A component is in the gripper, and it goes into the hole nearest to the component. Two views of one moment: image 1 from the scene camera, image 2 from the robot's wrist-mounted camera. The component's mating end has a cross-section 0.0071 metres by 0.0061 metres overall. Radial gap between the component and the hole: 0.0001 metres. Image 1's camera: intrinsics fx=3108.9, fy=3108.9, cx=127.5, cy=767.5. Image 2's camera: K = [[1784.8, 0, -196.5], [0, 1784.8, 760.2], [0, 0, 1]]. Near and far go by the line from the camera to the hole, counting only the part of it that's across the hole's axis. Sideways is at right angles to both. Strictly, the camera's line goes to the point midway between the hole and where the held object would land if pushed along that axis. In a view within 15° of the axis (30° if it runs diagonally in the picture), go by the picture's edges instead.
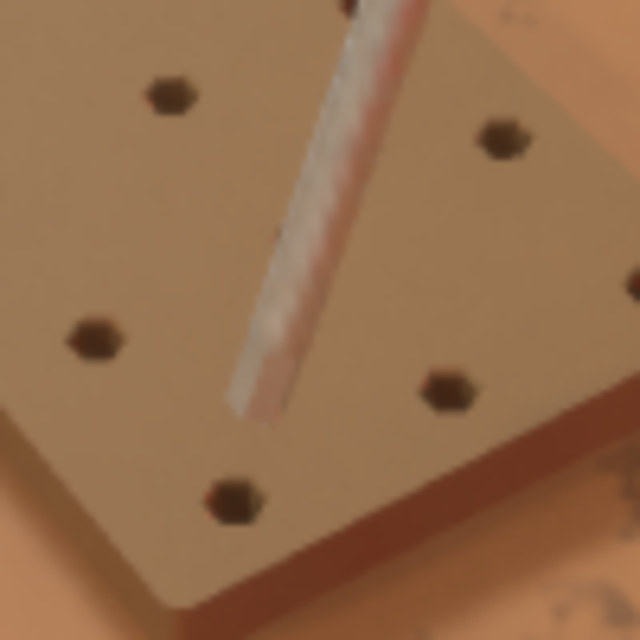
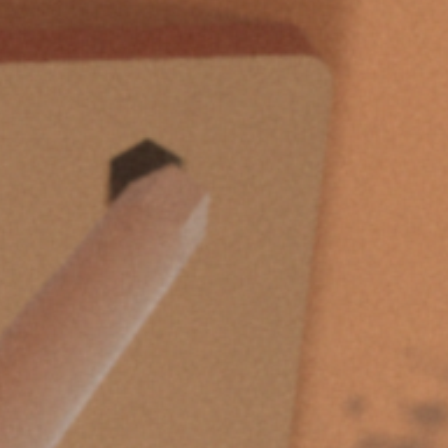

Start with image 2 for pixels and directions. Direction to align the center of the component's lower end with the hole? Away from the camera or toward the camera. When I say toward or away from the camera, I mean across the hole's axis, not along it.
Away
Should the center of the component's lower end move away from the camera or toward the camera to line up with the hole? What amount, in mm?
Away, 4.5 mm
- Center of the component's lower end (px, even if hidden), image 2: (169, 207)
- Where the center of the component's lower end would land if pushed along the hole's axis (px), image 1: (258, 526)
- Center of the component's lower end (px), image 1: (255, 408)
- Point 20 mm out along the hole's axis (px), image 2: (165, 262)
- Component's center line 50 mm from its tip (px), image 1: (386, 29)
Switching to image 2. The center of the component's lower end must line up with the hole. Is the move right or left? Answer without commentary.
Left
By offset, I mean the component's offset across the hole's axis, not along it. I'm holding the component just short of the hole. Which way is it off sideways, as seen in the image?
Right.
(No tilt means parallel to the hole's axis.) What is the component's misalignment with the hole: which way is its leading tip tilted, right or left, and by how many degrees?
Right, 18.5 degrees
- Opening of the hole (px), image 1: (236, 501)
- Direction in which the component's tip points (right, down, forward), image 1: [-0.24, 0.69, 0.68]
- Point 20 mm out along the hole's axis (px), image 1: (232, 387)
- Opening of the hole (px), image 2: (145, 180)
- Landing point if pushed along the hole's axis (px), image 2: (147, 127)
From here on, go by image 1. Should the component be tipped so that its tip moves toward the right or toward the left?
Its tip should move toward the right.
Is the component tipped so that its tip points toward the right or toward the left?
Its tip points toward the left.
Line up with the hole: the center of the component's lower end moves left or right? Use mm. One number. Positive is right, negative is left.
-2.5
